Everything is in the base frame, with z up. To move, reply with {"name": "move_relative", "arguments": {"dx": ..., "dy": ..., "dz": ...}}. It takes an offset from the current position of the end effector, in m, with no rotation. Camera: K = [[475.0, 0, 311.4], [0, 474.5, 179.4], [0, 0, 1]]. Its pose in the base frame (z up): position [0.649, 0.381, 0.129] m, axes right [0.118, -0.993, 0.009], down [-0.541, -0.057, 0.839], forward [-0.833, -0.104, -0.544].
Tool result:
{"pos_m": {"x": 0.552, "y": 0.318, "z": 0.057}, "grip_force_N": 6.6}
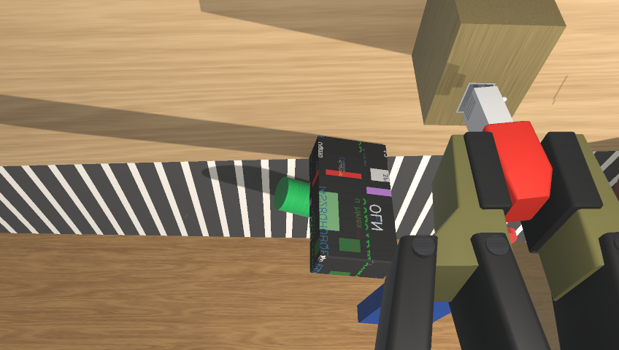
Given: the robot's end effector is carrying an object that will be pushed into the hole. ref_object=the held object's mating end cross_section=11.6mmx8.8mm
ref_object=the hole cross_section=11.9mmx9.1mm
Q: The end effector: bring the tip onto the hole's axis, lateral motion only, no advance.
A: {"name": "move_relative", "arguments": {"dx": -0.004, "dy": -0.002, "dz": 0.000}}

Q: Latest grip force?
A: 6.6 N
